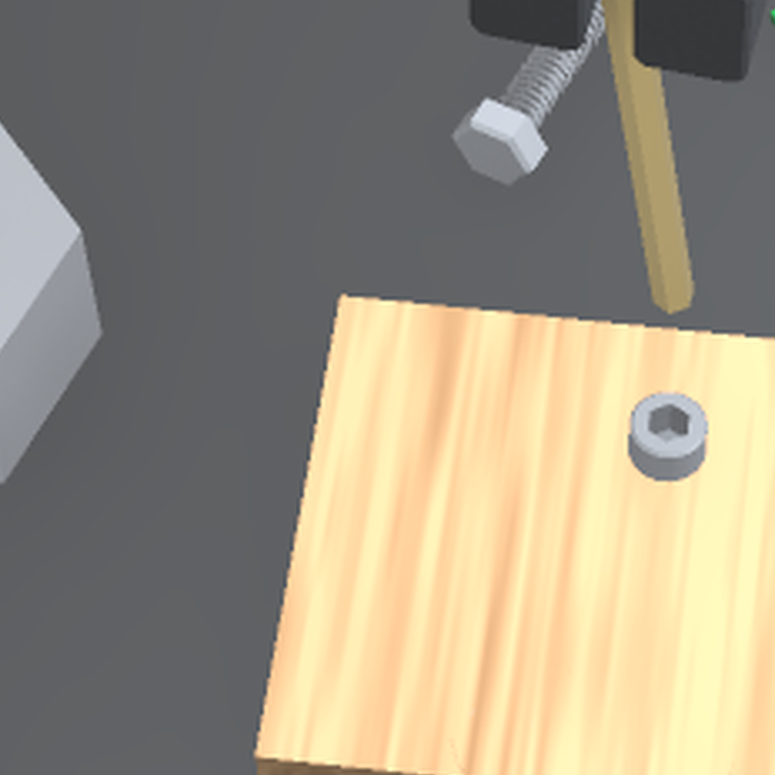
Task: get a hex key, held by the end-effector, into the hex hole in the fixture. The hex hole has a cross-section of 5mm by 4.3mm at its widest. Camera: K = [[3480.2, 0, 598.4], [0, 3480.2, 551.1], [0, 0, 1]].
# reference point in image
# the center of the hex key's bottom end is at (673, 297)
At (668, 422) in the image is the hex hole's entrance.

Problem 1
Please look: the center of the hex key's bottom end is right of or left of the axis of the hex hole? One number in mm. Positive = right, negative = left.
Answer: -0.1
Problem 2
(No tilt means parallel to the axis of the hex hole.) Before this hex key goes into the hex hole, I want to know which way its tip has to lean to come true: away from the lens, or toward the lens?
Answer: Toward the lens
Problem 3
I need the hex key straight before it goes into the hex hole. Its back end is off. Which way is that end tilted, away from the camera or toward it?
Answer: Toward the camera.
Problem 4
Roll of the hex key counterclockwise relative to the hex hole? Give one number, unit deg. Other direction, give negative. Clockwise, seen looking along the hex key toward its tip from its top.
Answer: -7
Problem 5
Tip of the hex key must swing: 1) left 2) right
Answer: 1
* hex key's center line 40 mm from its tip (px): (634, 58)
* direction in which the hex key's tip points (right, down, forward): [0.11, 0.49, 0.87]
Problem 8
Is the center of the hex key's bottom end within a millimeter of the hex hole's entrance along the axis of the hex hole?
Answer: no
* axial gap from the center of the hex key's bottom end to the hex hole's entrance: 22.7 mm
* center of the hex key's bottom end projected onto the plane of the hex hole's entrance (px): (667, 417)
